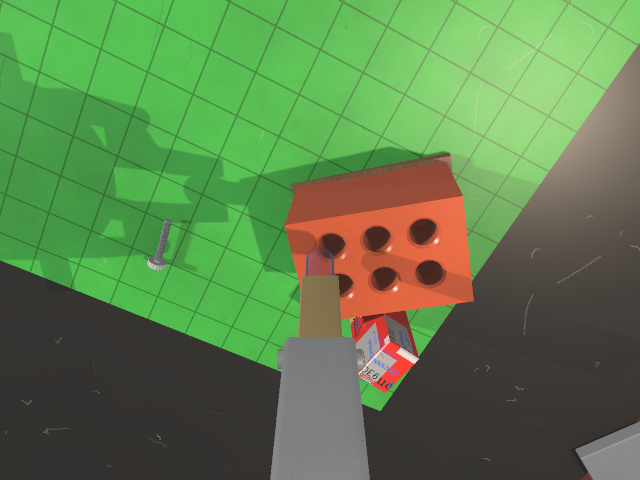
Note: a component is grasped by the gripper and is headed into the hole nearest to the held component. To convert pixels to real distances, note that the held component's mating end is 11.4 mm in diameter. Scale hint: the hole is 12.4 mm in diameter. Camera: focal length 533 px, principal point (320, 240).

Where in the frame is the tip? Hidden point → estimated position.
(319, 258)
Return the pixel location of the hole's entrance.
(331, 247)
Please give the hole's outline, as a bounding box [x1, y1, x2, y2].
[317, 234, 345, 260]
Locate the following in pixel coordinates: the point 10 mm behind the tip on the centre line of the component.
(319, 270)
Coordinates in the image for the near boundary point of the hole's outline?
(333, 234)
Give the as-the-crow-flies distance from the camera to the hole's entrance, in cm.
23.2 cm
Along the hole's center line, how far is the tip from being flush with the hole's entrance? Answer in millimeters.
12.1 mm
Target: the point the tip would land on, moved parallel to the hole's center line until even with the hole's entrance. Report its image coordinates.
(321, 245)
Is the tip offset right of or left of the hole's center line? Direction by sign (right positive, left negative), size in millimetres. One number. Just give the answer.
-4.3
